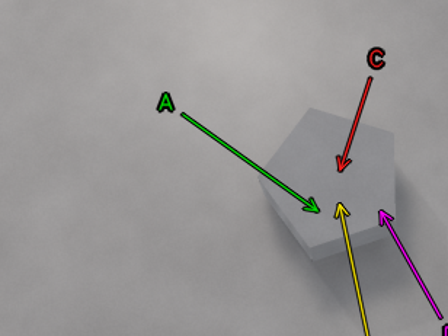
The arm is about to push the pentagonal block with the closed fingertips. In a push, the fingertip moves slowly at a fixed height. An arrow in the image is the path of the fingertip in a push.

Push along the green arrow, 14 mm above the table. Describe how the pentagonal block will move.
It slides, and turns counterclockwise by about 30° (seen from above).
